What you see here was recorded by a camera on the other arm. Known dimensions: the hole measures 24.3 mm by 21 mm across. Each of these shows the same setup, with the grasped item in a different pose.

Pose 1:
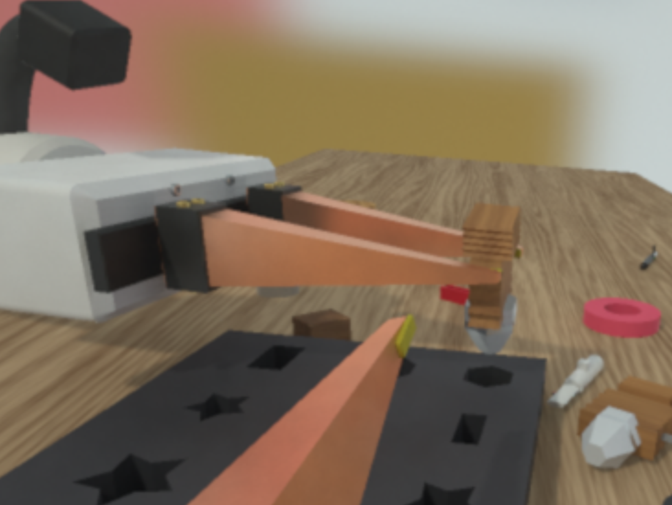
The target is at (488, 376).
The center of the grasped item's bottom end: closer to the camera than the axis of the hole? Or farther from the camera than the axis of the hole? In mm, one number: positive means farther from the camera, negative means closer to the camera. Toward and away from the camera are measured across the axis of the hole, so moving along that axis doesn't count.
3.0
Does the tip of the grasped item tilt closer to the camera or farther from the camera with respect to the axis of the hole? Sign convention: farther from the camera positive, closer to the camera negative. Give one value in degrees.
10.3
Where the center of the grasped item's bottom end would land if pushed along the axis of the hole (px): (489, 373)
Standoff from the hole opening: 12.2 mm

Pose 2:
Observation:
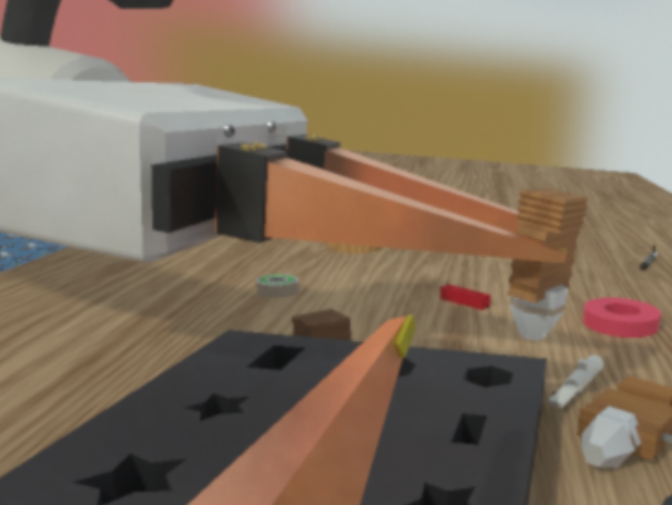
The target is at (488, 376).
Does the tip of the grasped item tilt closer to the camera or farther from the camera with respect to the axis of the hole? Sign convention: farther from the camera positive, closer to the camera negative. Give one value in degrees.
-1.2
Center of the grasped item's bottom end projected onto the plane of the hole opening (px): (529, 379)
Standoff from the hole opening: 20.3 mm

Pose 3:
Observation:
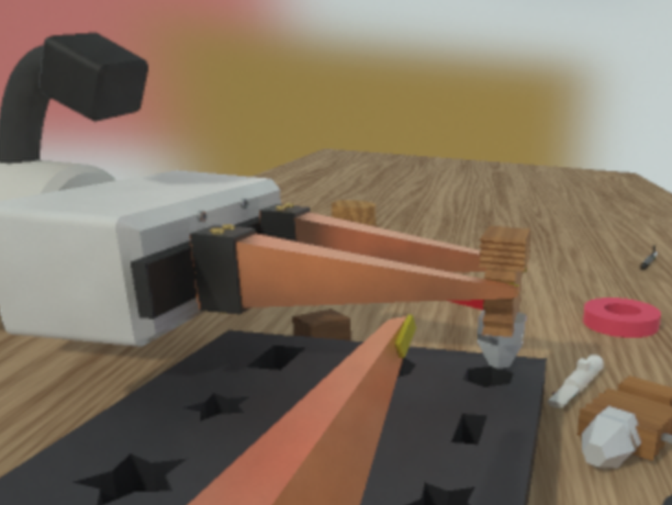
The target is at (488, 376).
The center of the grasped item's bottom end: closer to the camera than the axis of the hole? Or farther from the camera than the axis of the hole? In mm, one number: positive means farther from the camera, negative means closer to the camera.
14.1
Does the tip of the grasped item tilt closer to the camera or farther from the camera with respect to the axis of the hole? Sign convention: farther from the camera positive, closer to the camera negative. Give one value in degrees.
0.0
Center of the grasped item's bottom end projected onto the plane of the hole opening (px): (500, 364)
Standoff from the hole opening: 0.1 mm

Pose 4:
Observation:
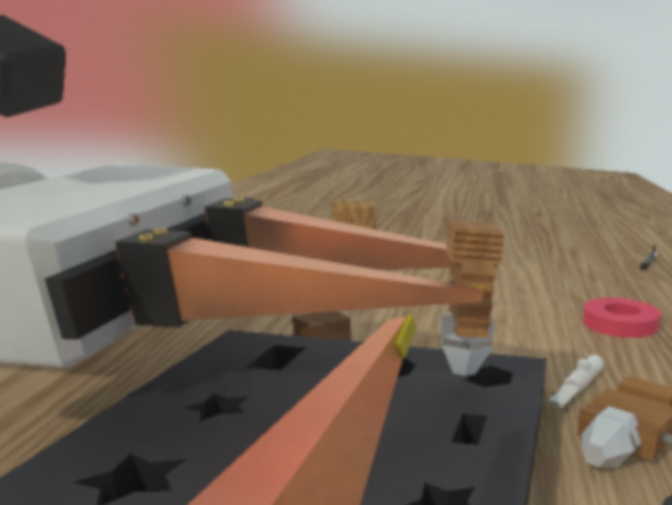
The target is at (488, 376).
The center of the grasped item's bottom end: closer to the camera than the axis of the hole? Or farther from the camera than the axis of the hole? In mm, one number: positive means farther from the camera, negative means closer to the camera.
-10.0
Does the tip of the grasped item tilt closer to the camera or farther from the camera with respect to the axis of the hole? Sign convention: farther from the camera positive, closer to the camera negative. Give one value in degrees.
-4.5
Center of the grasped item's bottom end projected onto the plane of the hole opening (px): (463, 385)
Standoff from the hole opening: 6.4 mm

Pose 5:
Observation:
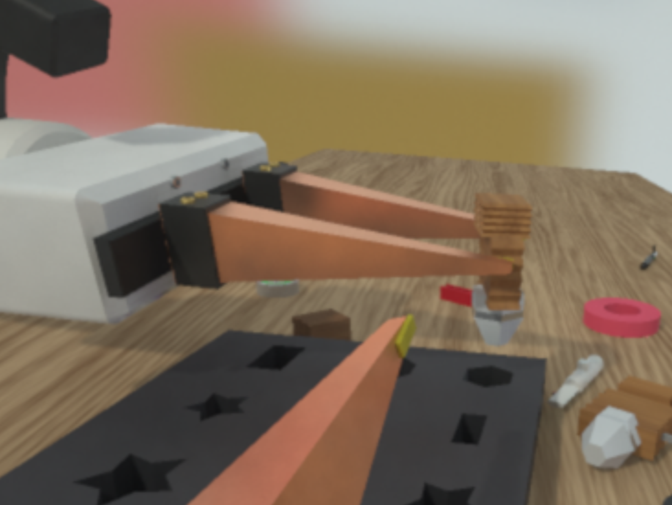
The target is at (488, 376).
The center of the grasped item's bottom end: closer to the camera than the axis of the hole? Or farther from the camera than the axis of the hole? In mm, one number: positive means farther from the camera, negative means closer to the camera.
-0.4
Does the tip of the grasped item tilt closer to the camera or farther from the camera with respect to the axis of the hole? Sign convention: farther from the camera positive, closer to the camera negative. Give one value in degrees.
0.2
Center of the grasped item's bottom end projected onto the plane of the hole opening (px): (494, 376)
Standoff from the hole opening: 16.6 mm

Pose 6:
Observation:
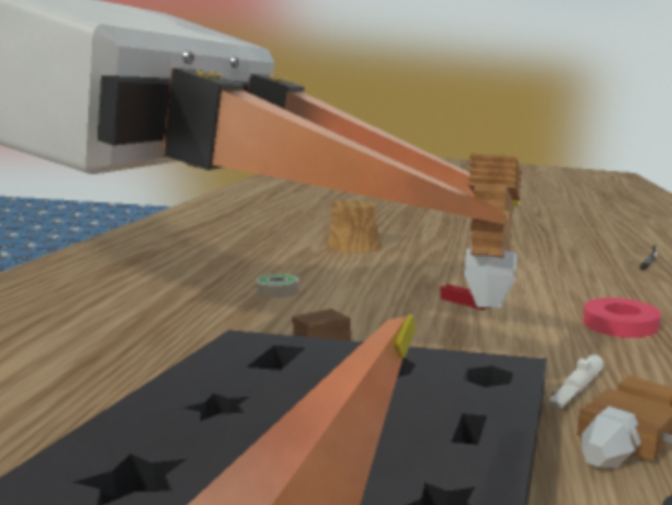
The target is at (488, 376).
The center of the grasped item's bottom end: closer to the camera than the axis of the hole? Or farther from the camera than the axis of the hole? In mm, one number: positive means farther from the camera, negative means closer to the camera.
1.7
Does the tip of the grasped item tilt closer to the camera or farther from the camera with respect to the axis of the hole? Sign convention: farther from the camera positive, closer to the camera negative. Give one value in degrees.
-19.4
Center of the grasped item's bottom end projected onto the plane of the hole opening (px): (486, 374)
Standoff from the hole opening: 31.6 mm

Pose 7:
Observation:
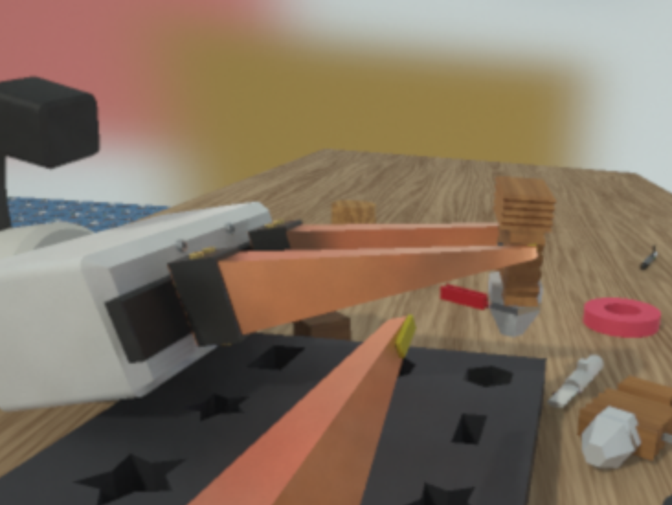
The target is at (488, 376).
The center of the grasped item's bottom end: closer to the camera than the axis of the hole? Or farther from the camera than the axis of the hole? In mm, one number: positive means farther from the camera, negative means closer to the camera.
-8.4
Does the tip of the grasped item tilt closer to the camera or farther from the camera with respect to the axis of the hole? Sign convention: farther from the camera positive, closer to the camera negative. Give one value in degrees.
7.6
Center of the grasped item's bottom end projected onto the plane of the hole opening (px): (507, 385)
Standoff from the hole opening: 24.8 mm

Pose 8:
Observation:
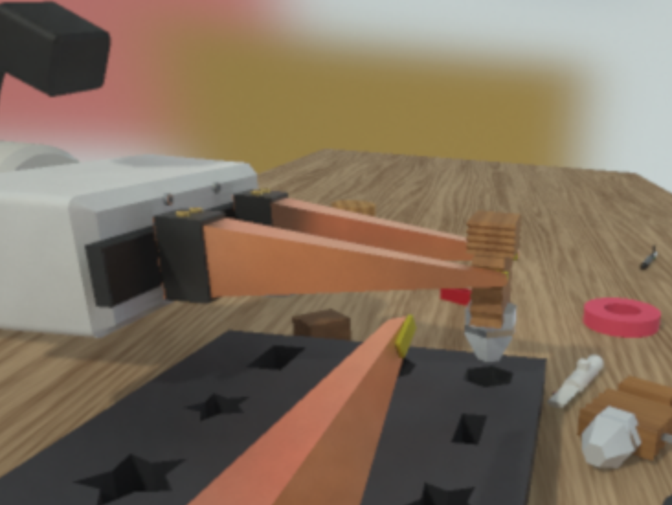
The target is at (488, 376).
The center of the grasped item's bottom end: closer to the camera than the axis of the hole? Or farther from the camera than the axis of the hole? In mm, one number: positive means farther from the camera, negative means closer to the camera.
0.0
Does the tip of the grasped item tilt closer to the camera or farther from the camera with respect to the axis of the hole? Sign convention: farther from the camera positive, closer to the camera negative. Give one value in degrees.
0.0
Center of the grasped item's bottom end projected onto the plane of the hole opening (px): (488, 376)
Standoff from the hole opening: 9.0 mm
